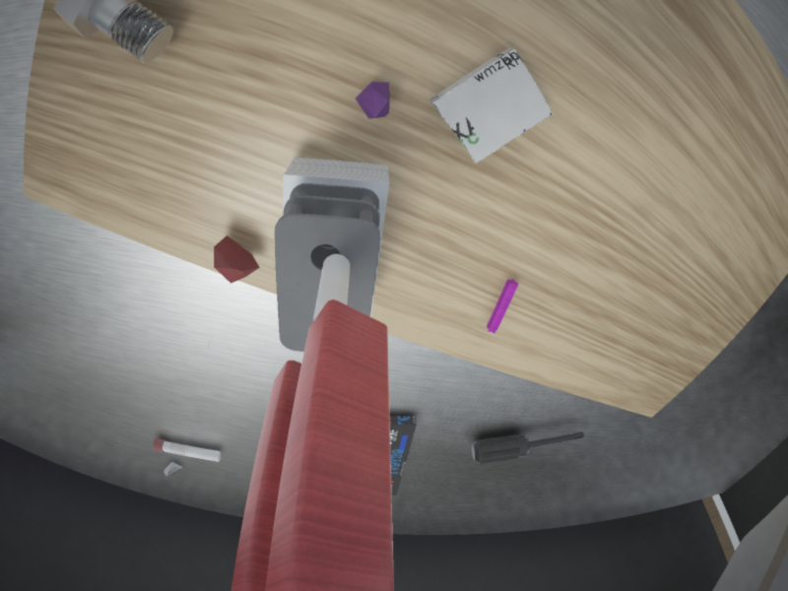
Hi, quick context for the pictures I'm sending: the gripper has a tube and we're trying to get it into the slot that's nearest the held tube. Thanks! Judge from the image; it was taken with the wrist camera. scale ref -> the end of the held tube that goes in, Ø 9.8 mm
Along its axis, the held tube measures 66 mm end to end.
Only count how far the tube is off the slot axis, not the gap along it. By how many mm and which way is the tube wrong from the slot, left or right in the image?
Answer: 4.4 mm right
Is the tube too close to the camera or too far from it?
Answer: Too far
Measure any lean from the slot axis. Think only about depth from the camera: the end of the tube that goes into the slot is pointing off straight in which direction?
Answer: Toward the camera
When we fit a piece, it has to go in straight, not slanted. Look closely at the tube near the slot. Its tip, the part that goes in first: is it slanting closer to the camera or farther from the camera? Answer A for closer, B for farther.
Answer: A
